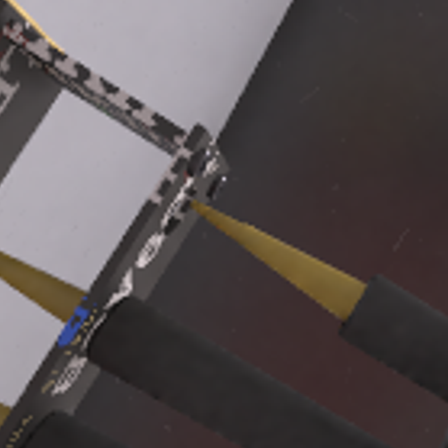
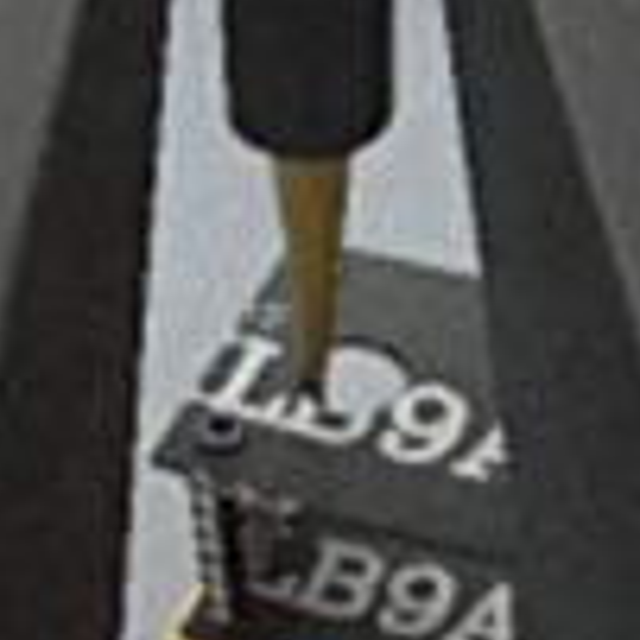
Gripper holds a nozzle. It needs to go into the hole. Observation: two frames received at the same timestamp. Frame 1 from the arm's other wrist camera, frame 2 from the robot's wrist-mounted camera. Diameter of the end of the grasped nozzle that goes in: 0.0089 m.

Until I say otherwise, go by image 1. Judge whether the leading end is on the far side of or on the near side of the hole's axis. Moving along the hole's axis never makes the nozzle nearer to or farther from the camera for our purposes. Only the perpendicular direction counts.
near side
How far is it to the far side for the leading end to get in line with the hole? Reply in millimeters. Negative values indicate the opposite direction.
+3
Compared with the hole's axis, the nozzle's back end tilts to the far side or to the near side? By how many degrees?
far side, 1°
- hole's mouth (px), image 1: (180, 211)
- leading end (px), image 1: (192, 203)
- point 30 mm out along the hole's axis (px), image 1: (310, 292)
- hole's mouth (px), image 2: (351, 375)
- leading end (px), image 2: (318, 376)
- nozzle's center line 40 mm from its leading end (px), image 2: (309, 96)
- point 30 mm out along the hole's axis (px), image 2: (348, 180)
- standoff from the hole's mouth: 2 mm
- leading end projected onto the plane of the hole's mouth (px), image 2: (318, 385)
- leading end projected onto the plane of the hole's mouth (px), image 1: (185, 198)
